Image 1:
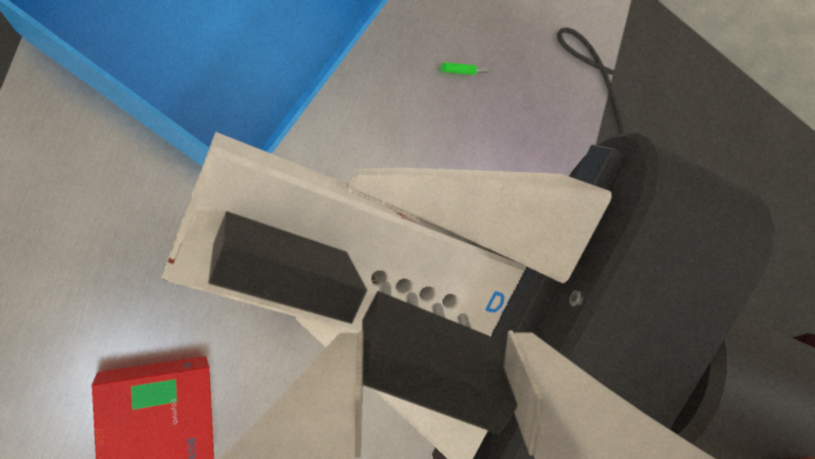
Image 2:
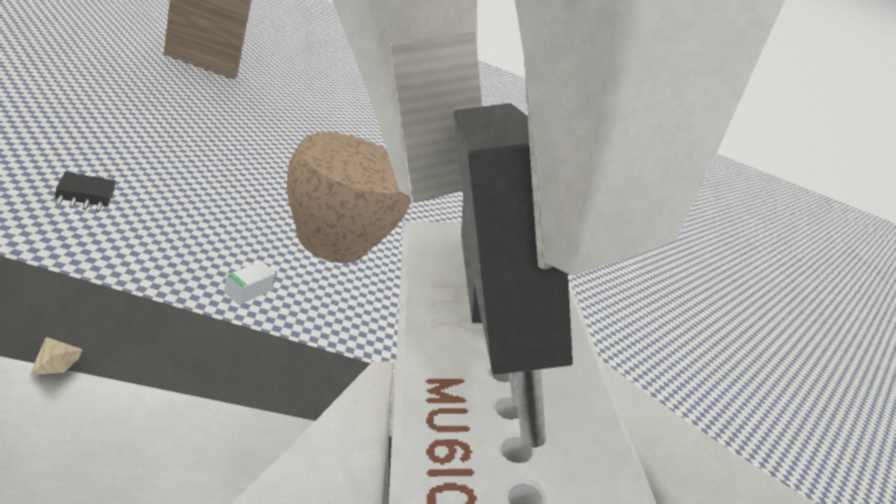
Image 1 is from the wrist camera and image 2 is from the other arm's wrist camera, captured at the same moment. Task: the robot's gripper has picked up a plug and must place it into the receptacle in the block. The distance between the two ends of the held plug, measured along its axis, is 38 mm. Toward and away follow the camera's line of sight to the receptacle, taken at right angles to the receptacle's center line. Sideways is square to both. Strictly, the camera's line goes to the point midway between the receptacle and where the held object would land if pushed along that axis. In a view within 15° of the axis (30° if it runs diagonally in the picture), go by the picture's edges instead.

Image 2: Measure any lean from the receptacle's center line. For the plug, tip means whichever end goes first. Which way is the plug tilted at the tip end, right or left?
Right
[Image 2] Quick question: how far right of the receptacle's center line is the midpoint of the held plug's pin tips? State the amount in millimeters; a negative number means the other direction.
0.0
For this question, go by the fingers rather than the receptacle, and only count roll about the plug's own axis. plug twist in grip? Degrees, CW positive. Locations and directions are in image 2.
+24.3°
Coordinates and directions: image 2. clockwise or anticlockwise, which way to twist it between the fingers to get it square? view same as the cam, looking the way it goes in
anticlockwise
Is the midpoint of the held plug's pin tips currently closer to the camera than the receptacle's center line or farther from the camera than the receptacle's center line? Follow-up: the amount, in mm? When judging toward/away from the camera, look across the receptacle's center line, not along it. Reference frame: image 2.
farther, 0.4 mm
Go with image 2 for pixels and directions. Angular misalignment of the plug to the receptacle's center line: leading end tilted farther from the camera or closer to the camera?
closer
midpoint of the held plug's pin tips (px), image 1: (424, 302)
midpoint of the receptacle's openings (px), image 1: (415, 290)
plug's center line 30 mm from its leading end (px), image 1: (436, 370)
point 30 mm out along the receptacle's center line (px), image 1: (455, 343)
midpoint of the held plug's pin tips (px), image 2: (519, 384)
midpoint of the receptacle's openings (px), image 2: (513, 425)
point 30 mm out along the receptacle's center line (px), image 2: (535, 260)
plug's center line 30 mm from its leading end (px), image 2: (500, 185)
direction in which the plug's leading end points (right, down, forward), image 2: [0.13, 0.93, 0.34]
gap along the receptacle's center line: 8.4 mm
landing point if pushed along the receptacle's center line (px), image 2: (513, 424)
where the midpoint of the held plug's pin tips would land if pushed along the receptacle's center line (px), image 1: (415, 289)
